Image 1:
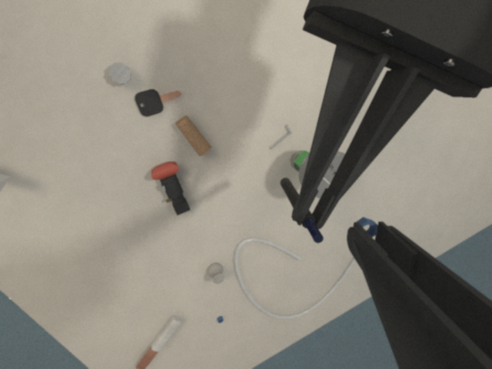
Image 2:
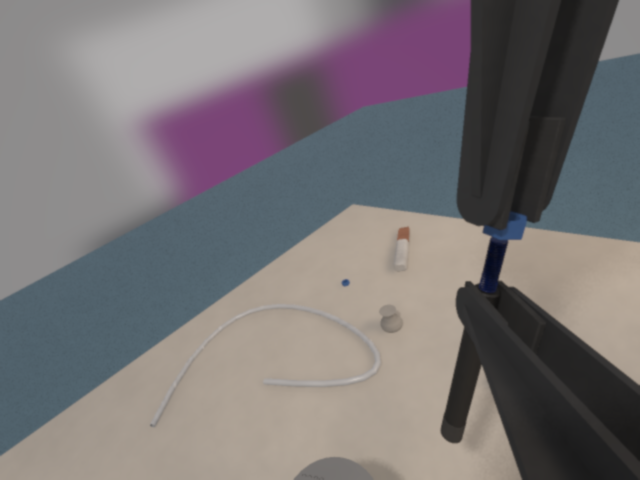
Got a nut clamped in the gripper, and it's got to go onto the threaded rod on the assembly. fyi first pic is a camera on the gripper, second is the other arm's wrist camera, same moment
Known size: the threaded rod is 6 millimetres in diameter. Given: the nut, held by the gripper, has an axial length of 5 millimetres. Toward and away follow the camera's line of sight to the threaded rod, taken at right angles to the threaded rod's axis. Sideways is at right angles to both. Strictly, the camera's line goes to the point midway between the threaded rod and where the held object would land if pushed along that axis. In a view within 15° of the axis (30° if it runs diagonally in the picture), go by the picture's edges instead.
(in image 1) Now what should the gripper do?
Move the nut 23.2 mm to the left. Then guide it straight on.
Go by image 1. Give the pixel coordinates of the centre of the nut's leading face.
(363, 226)
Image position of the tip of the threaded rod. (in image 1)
(318, 239)
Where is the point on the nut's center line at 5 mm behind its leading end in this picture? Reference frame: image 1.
(367, 230)
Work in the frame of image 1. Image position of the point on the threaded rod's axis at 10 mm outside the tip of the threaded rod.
(324, 248)
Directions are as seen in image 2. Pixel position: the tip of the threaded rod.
(499, 239)
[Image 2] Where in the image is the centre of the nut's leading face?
(501, 233)
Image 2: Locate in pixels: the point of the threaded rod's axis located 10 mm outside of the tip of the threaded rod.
(506, 212)
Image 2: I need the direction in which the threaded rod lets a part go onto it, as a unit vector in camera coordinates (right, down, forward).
[0.02, 0.91, 0.42]
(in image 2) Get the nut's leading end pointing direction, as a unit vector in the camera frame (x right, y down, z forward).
[0.01, 0.90, 0.43]
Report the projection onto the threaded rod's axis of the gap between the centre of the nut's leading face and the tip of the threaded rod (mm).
11.2
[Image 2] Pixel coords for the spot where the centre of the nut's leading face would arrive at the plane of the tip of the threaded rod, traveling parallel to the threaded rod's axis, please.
(493, 268)
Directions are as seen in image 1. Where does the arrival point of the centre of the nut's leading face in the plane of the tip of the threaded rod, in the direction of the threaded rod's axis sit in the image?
(353, 216)
